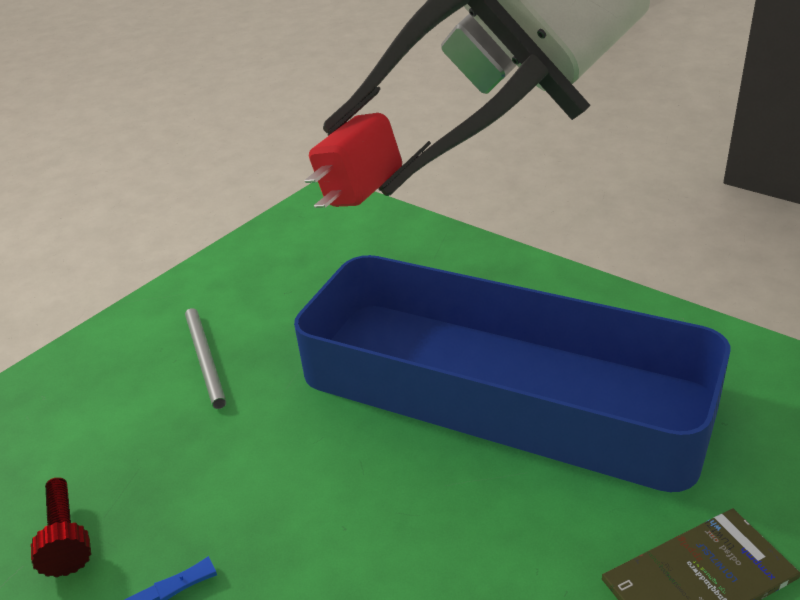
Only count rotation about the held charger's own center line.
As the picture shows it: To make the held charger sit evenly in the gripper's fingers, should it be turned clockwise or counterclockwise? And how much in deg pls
counterclockwise, 32°
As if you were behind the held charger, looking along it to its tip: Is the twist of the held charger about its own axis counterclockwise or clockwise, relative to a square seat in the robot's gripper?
counterclockwise
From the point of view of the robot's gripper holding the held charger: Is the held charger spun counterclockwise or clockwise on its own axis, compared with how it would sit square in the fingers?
counterclockwise
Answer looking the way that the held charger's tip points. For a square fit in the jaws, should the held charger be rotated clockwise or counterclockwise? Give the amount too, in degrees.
clockwise, 32°
